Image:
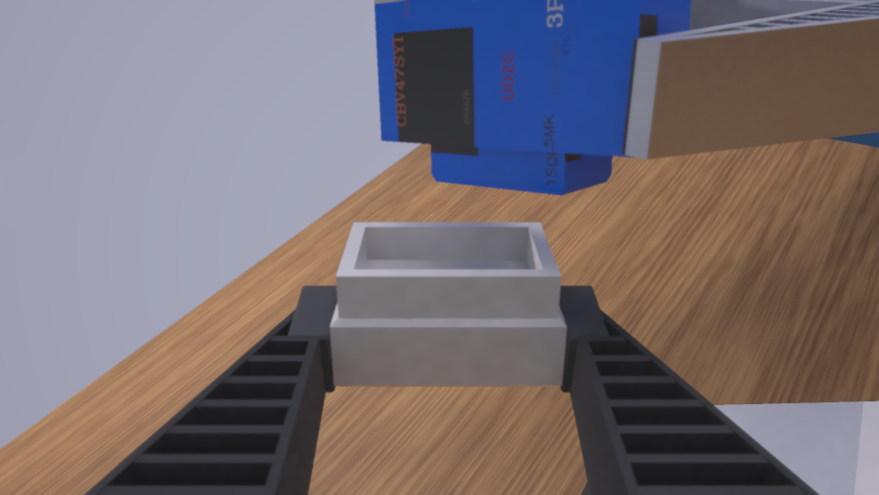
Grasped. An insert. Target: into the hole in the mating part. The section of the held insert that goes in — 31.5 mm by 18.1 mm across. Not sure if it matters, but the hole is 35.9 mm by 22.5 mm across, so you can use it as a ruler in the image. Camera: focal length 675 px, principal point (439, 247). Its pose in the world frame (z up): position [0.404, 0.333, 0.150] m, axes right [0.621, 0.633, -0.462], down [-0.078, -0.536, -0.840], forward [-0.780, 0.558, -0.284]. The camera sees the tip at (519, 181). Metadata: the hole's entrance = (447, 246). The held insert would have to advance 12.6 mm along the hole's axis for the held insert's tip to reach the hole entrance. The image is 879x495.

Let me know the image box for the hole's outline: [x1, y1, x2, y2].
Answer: [353, 226, 543, 269]
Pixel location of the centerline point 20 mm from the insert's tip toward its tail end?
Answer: (519, 80)
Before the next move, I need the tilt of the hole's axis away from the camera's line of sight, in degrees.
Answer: 67
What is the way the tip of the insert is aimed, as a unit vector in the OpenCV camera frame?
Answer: [0.03, 0.97, 0.26]
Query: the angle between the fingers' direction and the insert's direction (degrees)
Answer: 86
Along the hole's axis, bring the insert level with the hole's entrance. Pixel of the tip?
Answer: (516, 239)
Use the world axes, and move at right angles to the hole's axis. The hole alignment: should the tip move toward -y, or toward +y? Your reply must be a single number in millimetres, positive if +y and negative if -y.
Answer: -12
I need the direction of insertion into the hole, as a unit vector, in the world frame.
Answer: [-0.37, -0.28, -0.88]
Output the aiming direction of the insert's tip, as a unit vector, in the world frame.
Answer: [-0.26, -0.36, -0.90]
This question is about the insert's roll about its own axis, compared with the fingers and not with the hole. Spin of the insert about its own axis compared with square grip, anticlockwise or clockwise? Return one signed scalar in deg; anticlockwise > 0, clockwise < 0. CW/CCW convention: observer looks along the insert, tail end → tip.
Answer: 10
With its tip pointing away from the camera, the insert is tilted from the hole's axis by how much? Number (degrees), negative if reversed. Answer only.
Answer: -8
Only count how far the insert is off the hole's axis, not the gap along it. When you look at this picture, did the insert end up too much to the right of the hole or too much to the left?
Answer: right
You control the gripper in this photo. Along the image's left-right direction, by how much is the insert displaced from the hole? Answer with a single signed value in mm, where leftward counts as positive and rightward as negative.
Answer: -14 mm
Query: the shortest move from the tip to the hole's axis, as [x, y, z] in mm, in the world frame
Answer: [-6.3, -12.1, 6.5]
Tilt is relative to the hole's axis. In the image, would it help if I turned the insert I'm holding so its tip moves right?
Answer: No
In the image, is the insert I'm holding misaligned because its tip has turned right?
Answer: Yes
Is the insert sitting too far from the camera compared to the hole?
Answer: Yes
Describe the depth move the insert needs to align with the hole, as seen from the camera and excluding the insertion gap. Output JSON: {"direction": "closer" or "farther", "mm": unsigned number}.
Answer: {"direction": "closer", "mm": 5}
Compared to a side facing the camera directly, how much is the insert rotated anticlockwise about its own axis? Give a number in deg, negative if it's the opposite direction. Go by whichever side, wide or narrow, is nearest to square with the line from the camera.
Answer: -34
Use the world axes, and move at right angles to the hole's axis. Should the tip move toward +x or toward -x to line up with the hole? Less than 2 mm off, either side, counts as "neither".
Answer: -x
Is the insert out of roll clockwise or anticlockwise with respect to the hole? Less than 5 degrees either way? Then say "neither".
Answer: Clockwise
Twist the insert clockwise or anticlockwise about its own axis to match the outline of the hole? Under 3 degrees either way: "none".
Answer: Anticlockwise
